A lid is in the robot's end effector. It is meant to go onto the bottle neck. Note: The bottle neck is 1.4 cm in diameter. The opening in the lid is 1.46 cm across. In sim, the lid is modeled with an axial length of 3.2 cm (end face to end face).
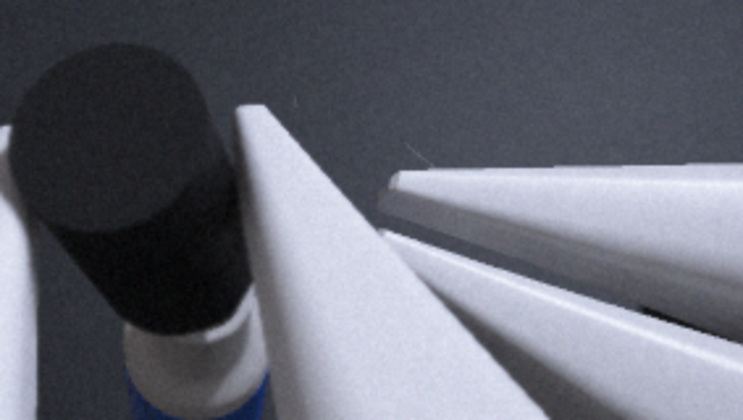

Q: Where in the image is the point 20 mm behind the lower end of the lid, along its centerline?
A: (136, 183)
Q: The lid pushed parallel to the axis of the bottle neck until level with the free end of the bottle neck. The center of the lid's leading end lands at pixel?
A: (178, 287)
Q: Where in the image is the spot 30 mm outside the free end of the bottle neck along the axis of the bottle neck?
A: (197, 169)
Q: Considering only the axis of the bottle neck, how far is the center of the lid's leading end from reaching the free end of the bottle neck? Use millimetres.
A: 10.0 mm
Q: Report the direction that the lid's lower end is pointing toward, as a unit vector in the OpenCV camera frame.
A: [0.22, 0.54, 0.81]
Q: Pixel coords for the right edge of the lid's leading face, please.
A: (260, 246)
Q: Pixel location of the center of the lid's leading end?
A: (177, 253)
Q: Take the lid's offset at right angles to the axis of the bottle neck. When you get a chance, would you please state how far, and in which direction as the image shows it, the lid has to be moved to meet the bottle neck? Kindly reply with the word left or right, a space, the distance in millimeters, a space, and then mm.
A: right 2.3 mm
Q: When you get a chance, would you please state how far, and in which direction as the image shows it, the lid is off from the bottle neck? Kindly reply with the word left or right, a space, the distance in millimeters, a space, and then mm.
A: left 2.3 mm
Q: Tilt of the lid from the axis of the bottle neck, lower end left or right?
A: Right
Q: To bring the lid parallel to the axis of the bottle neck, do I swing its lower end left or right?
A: Left
